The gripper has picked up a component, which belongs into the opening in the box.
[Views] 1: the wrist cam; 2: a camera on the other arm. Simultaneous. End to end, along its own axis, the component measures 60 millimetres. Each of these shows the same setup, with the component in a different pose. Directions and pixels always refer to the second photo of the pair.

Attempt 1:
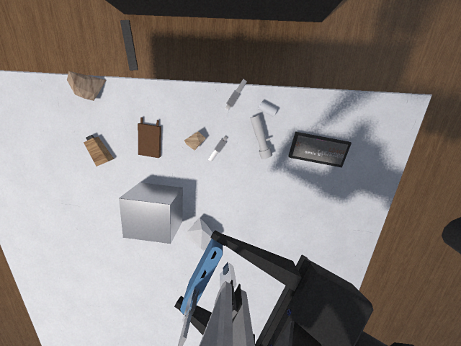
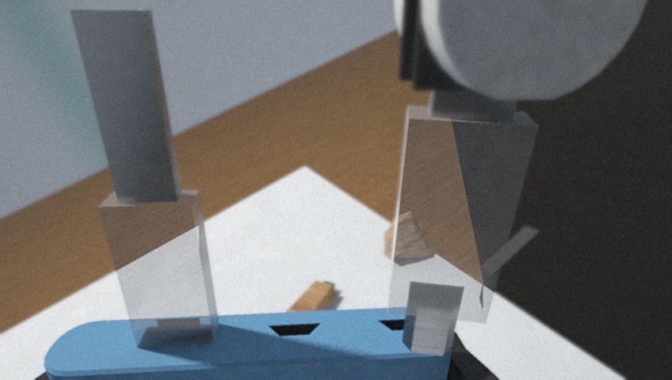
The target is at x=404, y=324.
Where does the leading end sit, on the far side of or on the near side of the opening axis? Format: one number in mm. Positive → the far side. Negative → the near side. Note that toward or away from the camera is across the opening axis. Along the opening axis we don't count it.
-12
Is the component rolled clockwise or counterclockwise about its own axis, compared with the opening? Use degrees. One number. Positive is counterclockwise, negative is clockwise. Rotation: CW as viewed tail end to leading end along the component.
-12
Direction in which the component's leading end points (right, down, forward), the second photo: [-0.02, 0.88, 0.47]

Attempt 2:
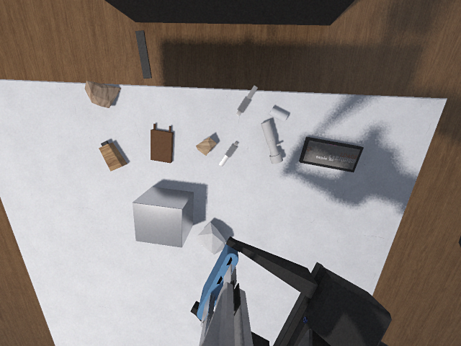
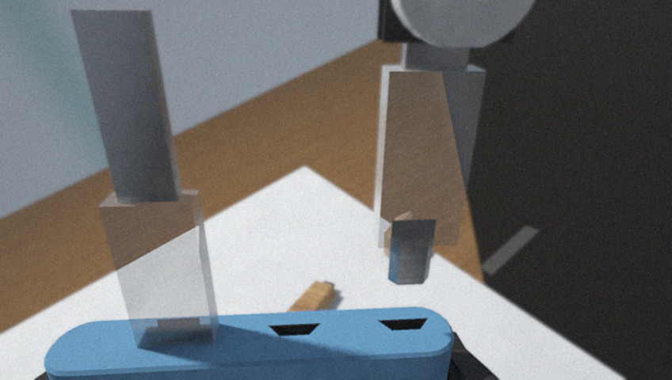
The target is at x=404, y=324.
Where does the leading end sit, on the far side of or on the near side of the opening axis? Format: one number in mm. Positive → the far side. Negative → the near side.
0
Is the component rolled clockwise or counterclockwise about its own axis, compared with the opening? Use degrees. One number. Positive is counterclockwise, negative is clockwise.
0
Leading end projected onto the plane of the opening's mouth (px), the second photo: x=404, y=324
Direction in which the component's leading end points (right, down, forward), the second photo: [-0.01, 0.90, 0.44]

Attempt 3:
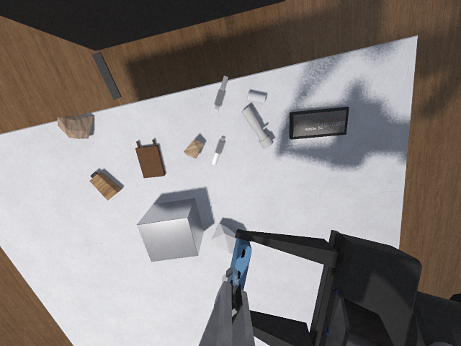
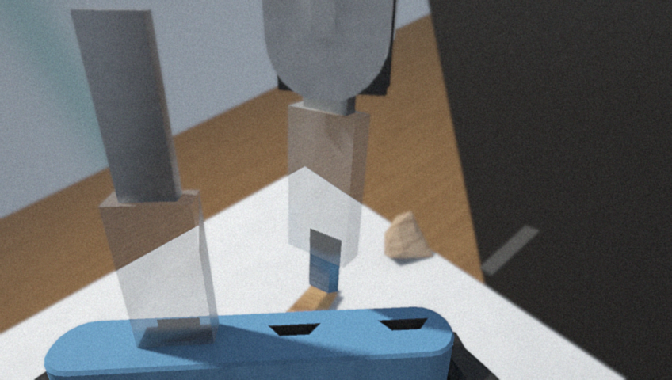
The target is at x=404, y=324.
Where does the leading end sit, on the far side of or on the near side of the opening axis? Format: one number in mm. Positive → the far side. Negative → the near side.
7
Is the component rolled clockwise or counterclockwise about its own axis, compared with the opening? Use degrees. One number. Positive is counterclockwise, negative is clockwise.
-37
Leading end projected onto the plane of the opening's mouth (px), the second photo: x=320, y=293
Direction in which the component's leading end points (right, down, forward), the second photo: [-0.05, 0.90, 0.43]

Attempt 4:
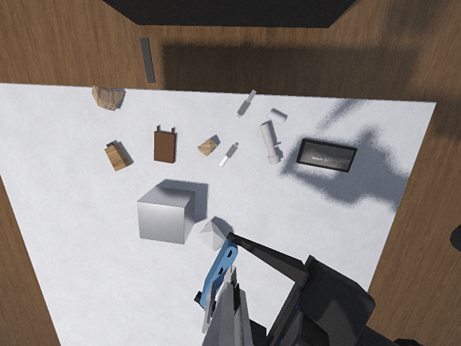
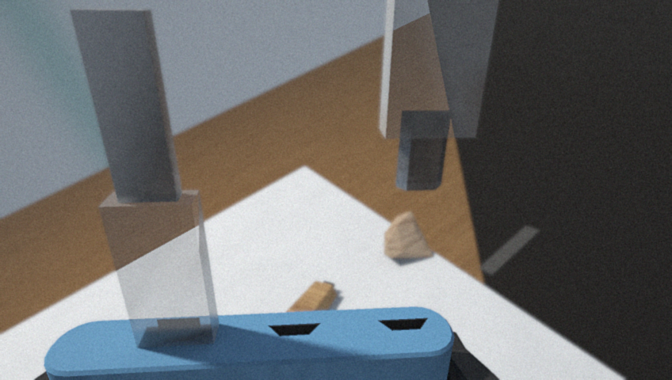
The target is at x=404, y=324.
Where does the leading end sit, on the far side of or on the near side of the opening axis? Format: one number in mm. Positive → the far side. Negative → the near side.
0
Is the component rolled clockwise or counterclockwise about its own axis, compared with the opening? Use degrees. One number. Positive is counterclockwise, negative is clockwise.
0
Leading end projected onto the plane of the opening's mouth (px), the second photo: x=404, y=324
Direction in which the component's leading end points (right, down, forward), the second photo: [-0.01, 0.90, 0.43]

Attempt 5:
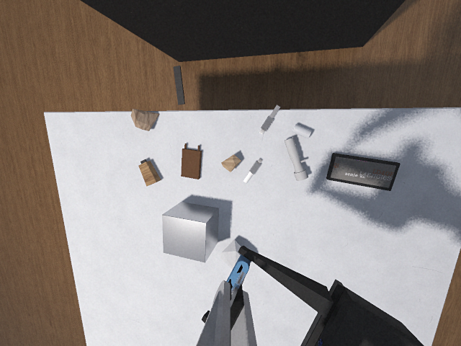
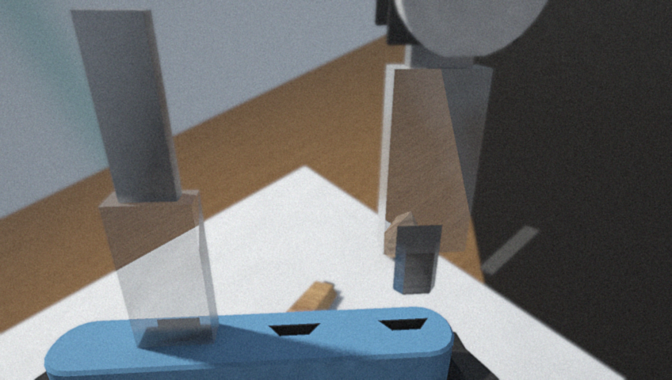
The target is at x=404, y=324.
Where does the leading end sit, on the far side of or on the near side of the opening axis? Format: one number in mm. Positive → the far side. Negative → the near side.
-3
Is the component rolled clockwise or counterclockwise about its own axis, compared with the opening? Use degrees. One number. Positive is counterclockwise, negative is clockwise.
1
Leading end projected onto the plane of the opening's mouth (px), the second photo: x=409, y=336
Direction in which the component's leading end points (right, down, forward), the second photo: [-0.01, 0.92, 0.39]

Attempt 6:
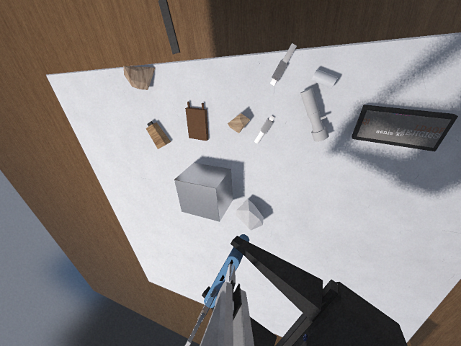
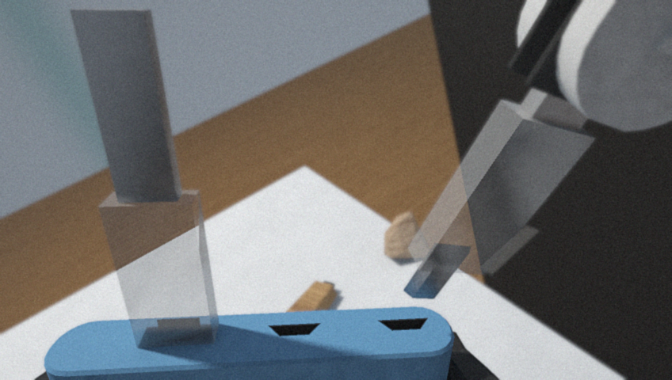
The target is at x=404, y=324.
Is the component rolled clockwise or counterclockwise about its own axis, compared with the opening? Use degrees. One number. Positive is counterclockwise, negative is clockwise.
11
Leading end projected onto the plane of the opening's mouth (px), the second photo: x=417, y=324
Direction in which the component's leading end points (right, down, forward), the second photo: [-0.34, 0.77, 0.54]
